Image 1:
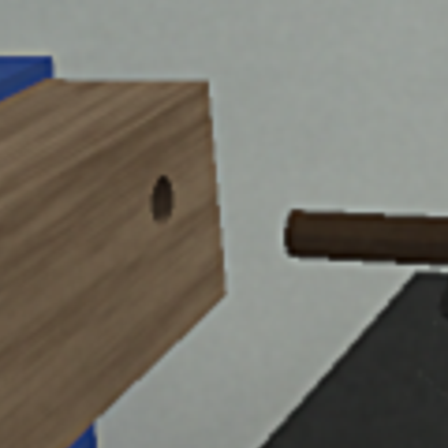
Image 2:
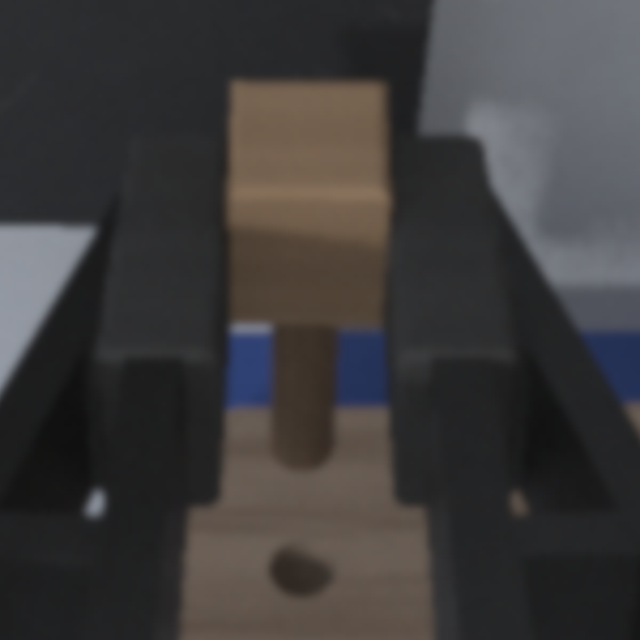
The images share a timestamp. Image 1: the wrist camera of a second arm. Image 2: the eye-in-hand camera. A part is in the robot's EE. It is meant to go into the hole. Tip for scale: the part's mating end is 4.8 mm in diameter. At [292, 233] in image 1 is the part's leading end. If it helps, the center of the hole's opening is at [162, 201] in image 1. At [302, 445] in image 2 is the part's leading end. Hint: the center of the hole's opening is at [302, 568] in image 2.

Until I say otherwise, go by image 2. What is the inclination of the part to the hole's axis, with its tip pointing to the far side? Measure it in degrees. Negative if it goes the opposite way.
0
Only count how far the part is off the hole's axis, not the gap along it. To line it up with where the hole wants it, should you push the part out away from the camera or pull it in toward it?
Pull in
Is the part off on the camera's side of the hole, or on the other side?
the other side
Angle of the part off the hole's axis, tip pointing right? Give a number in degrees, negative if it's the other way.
-1
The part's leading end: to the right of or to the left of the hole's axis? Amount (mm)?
0.0 mm
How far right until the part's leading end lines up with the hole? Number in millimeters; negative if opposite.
0.0
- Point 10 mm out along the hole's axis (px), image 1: [254, 205]
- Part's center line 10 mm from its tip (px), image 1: [389, 238]
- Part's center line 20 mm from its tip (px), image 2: [305, 281]
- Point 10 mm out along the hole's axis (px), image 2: [301, 503]
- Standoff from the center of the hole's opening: 13.9 mm
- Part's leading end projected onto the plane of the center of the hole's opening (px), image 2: [302, 539]
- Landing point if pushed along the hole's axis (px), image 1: [164, 227]
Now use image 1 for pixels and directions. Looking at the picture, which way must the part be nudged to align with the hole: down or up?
Up
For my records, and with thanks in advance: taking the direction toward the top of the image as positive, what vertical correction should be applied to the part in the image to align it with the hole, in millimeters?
+2.6 mm
